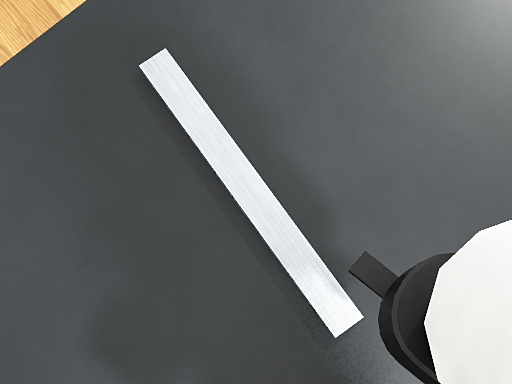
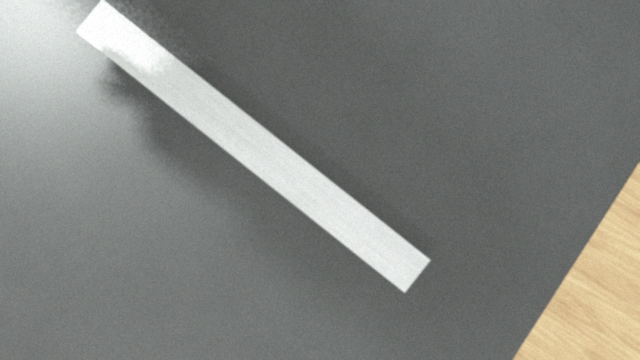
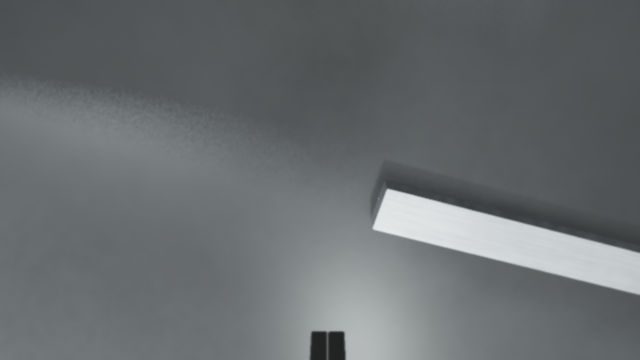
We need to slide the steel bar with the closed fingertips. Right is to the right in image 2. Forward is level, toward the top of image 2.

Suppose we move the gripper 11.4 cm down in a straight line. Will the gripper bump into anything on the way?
Yes
